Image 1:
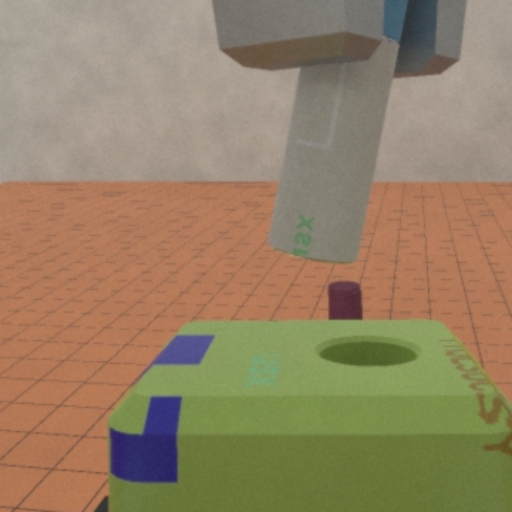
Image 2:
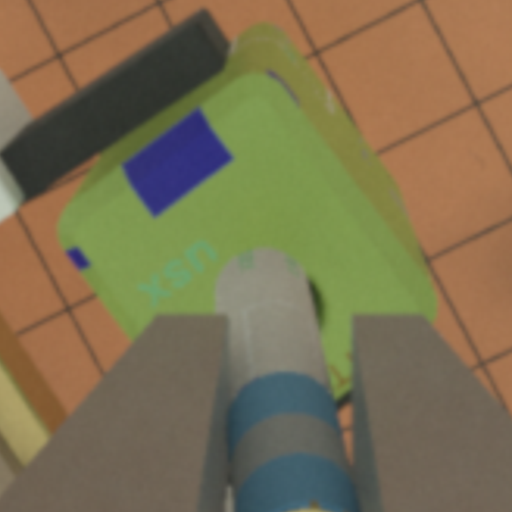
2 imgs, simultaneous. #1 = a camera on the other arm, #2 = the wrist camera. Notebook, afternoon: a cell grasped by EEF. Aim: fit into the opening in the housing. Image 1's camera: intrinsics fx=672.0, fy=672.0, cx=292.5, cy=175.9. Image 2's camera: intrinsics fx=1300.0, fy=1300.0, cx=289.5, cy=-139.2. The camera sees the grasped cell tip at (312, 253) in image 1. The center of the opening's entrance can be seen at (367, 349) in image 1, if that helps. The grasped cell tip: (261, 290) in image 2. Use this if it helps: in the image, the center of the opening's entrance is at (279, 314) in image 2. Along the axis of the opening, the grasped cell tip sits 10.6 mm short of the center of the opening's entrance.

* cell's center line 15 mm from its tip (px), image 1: (336, 124)
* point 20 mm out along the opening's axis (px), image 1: (366, 171)
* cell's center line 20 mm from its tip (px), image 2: (277, 391)
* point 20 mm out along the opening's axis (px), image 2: (278, 379)
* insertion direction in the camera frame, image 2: [0.00, 0.01, 1.00]
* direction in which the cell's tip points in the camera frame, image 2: [-0.10, -0.16, 0.98]
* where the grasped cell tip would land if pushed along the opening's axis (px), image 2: (263, 262)
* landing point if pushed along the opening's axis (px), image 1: (313, 344)

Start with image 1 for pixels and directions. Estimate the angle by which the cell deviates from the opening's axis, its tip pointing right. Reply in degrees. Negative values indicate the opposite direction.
-11

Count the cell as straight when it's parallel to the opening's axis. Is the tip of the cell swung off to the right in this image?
No.

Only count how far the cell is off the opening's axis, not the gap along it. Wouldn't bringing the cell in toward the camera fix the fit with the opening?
Yes

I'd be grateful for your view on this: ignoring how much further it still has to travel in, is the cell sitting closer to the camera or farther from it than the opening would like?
farther

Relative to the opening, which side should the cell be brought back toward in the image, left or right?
Right
